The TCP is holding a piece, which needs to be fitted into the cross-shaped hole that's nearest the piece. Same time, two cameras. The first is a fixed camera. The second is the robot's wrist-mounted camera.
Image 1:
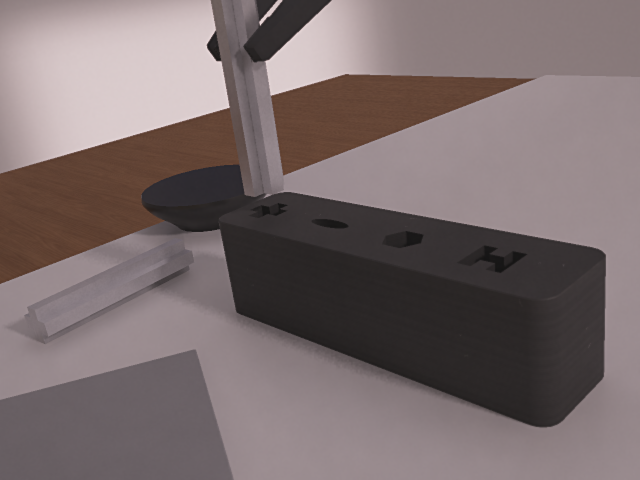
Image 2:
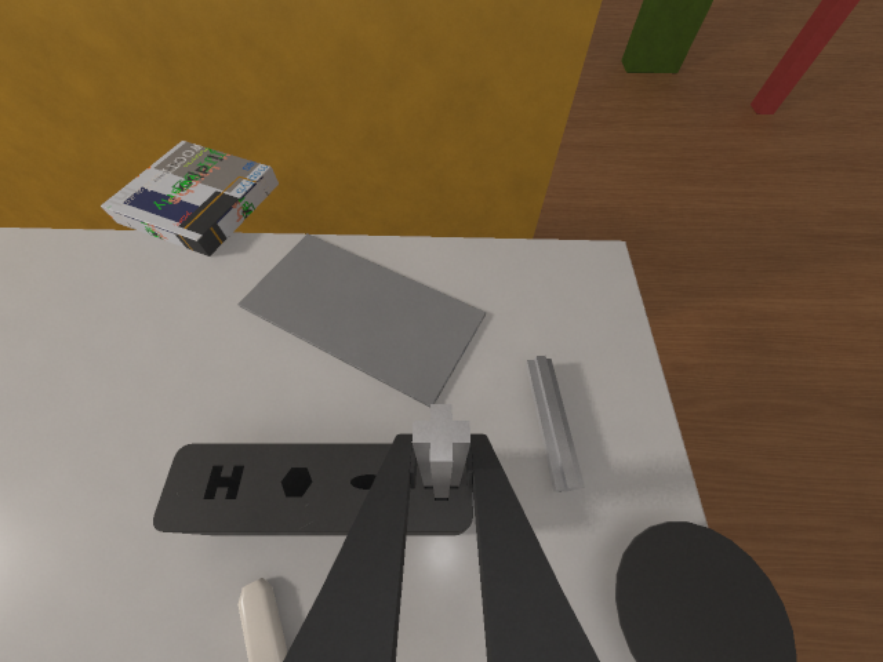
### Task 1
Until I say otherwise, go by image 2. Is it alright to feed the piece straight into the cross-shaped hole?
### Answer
Yes. It's lined up and straight, so guide it straight in.
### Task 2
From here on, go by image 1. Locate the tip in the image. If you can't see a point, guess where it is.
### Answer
(264, 189)
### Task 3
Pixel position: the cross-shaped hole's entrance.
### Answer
(268, 210)
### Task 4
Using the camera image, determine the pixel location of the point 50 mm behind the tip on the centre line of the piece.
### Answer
(245, 69)
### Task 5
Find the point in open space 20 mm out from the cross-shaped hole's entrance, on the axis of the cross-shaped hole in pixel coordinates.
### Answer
(260, 165)
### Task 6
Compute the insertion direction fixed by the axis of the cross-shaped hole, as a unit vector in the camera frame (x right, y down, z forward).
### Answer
[0.13, 0.92, 0.36]
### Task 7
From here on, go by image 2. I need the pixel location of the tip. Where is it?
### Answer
(441, 478)
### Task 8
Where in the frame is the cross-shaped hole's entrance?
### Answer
(441, 482)
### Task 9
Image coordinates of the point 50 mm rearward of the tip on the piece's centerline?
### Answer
(441, 456)
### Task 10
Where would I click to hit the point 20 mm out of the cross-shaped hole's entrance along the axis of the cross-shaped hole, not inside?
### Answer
(441, 474)
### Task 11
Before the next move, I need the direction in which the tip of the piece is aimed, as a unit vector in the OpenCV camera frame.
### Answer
[0.00, 0.50, 0.86]
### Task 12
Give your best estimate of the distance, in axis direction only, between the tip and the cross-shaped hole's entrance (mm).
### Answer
9.2 mm
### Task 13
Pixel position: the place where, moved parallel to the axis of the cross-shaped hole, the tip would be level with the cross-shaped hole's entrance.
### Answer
(441, 481)
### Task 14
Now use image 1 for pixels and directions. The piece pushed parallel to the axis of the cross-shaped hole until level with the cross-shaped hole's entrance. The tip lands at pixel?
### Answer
(268, 210)
